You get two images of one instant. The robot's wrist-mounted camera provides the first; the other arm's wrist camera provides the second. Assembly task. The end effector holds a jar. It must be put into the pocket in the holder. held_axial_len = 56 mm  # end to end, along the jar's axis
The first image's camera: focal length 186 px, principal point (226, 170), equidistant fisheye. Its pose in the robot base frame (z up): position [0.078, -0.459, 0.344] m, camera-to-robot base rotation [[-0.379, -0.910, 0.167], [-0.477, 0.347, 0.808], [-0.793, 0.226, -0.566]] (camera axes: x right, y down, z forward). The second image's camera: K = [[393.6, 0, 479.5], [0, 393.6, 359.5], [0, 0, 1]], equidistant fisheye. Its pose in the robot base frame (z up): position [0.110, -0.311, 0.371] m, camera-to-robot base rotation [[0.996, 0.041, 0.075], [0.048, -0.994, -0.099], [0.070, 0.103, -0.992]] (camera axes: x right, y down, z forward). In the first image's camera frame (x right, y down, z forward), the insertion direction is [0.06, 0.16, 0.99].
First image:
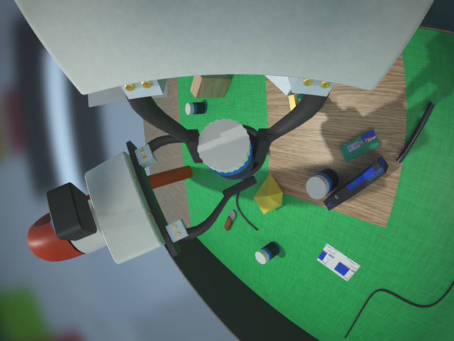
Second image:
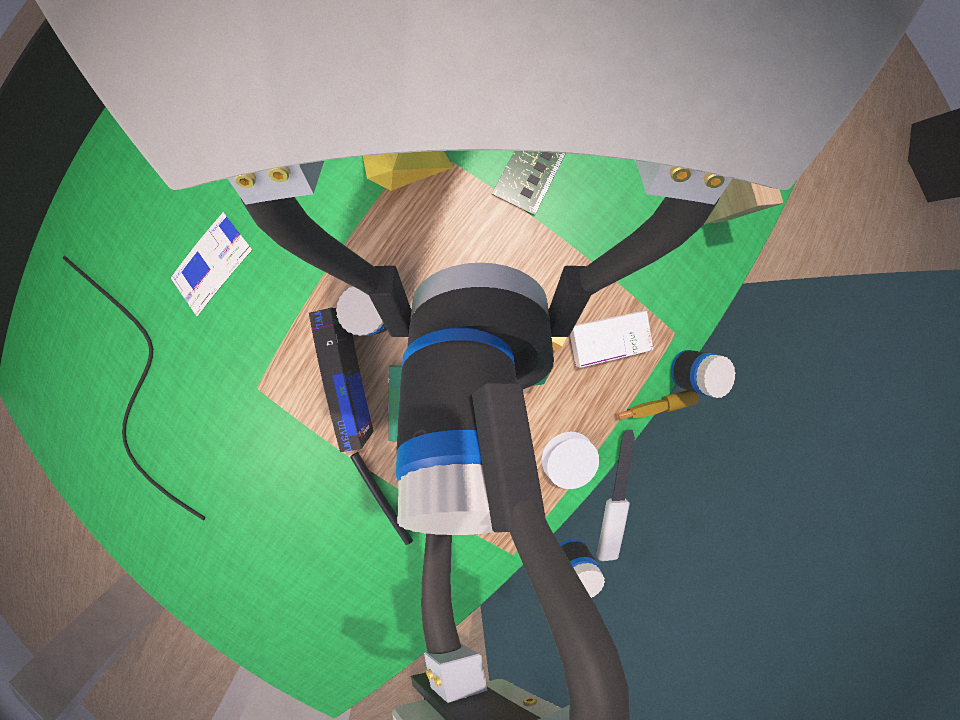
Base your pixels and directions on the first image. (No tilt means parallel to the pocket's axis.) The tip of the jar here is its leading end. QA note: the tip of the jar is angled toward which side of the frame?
Right
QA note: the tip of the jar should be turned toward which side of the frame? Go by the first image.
Left
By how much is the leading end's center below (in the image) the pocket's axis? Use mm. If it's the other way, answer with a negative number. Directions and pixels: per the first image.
+11.0
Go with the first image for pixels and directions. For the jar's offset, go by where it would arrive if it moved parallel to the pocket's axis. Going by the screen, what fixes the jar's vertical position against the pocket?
Bring it higher
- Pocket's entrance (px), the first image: (239, 149)
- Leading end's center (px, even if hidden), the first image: (234, 160)
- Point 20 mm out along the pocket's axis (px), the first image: (239, 143)
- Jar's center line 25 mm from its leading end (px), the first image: (229, 154)
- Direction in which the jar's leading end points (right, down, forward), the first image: [0.17, 0.15, 0.97]
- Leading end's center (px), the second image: (458, 358)
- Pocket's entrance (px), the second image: (480, 366)
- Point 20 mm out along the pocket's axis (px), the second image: (480, 418)
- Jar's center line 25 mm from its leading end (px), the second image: (459, 425)
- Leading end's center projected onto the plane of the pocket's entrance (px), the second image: (458, 353)
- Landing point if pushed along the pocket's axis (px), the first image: (234, 161)
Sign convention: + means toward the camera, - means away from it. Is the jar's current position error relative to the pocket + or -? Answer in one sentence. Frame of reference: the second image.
The error is +.
